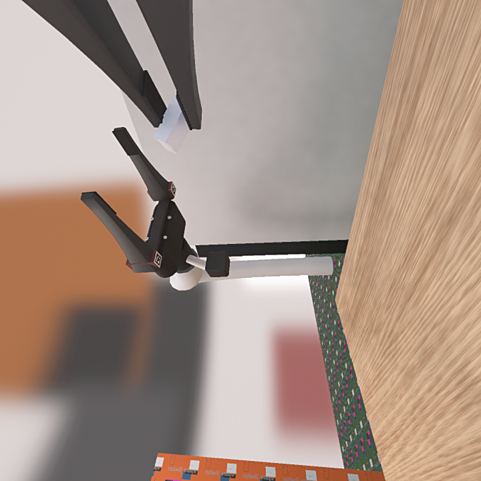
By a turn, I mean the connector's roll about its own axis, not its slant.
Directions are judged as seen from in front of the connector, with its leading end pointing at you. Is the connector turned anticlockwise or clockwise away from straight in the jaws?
anticlockwise
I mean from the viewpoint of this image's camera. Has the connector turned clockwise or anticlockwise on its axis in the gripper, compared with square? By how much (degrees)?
clockwise, 24°
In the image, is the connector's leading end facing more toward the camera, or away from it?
away
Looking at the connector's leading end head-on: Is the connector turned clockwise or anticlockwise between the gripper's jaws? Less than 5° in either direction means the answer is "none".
anticlockwise
